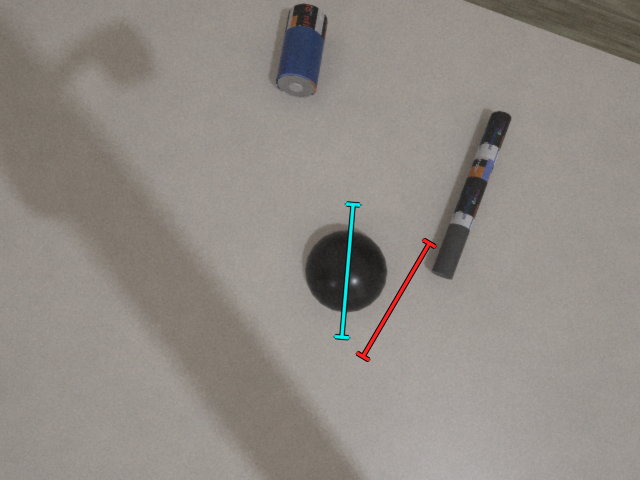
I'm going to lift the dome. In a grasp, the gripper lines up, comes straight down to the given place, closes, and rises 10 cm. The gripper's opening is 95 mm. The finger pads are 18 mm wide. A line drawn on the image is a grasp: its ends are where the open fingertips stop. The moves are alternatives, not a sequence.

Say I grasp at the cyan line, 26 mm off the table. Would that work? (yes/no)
no

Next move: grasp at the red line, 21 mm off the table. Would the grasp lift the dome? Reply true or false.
false
